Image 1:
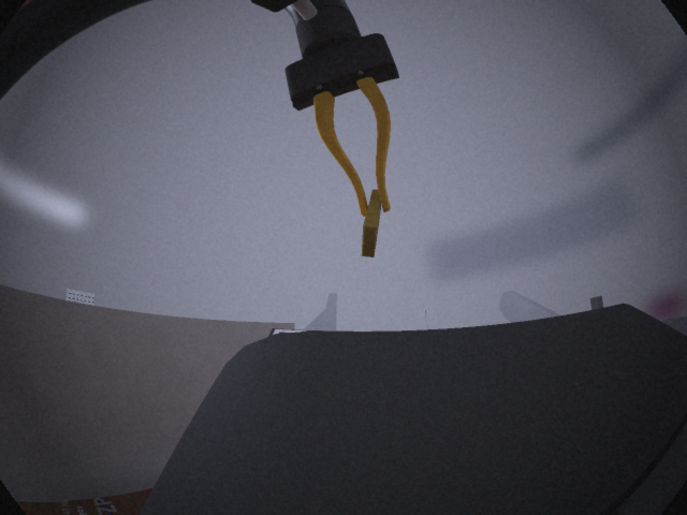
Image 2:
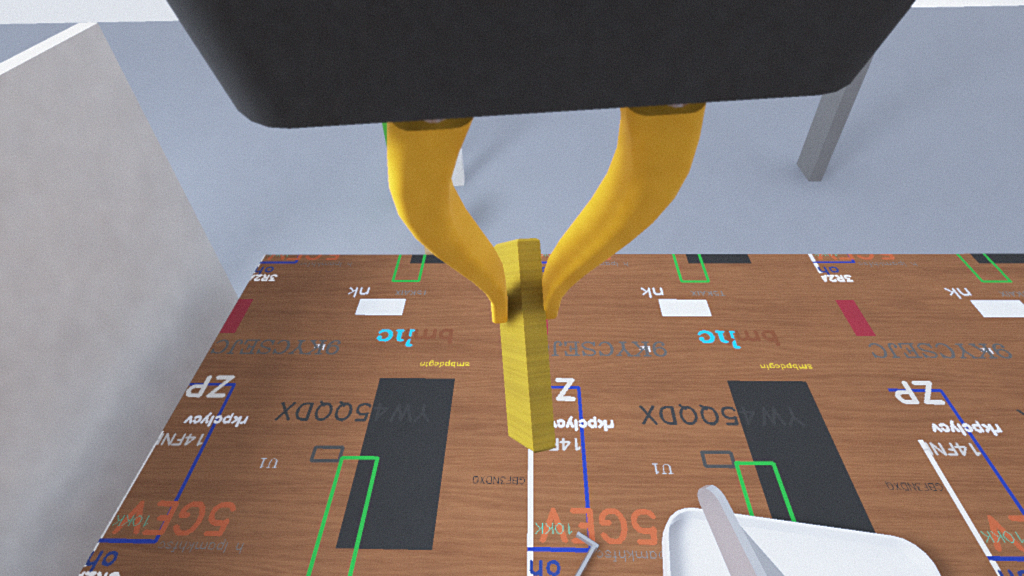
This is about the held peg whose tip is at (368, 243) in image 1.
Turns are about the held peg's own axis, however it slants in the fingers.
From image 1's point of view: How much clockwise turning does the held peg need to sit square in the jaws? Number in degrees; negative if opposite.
-20
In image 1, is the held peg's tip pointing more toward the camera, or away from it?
toward
